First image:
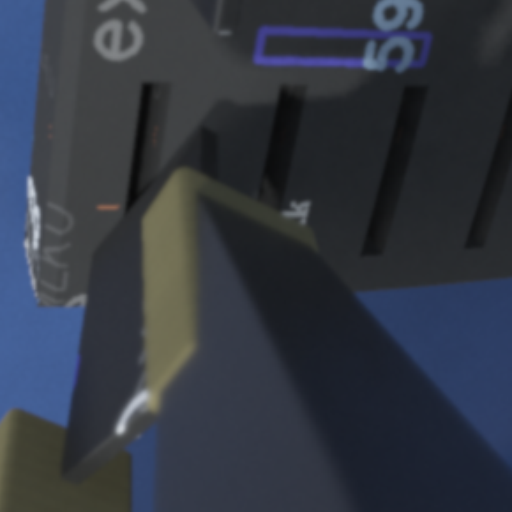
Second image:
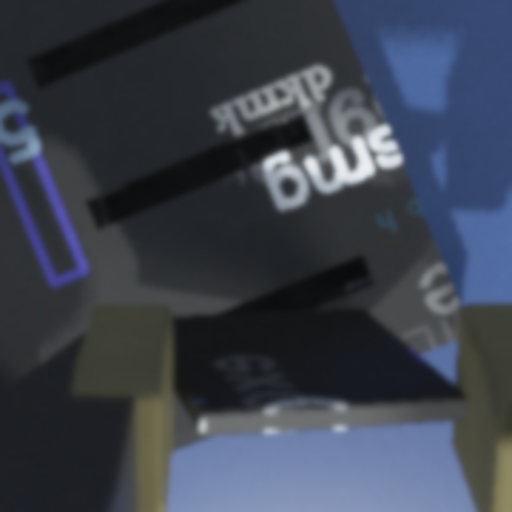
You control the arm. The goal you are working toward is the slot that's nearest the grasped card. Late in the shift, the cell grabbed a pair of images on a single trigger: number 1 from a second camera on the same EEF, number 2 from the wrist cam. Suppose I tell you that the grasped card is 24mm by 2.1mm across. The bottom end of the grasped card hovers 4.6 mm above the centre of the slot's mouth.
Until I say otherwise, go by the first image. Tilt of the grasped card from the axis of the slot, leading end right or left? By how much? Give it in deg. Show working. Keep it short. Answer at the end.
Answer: Leading end at (151,196)
30 mm back along its center line: (131,416)
If it were straight, that would be at (226,372)
The difference has a component of 106.2 px left
At about 11.12 px/mm, that's 106.2 / 11.12 = 9.6 mm
Its back end leans asin(9.6 / 30) = 19° that way, so its leading end points right
Answer: 19° right
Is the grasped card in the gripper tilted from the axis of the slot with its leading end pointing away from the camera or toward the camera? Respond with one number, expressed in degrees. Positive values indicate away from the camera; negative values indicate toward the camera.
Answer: -5
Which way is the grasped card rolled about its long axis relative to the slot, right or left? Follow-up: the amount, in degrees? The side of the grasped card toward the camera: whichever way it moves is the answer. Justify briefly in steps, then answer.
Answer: Across its leading end, its midline runs from (143,192) to (159,200)
Matched to the slot, that would run from (142,194) to (160,197)
So it's rolled about 23° right
Answer: 23° right
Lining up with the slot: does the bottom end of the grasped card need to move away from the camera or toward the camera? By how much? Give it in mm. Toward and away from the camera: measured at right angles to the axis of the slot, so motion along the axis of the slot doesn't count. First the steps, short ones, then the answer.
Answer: Leading end at (151,196), slot at (143,179)
Gap along the axis ≈ 4.6 mm
Pushed straight in, it lands at (143,175)
Its miss has a component of 3.6 px toward the camera
Scale that way ≈ 7.05 px/mm
Offset = 3.6 / 7.05 = 0.5 mm
Answer: 0.5 mm away
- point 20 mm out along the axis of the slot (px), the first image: (185,280)
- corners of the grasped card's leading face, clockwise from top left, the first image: (201,124), (218,132), (107,258), (92,252)
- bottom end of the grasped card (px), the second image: (252,321)
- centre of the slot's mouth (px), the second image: (259,313)
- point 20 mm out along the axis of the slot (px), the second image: (247,337)
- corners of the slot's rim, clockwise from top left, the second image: (144,342), (363,253), (375,284), (156,372)
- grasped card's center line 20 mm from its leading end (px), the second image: (303,377)
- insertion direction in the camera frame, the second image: [0.14, -0.08, 0.99]
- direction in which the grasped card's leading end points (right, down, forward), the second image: [-0.16, -0.23, 0.96]
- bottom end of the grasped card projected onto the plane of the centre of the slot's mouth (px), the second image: (254,316)
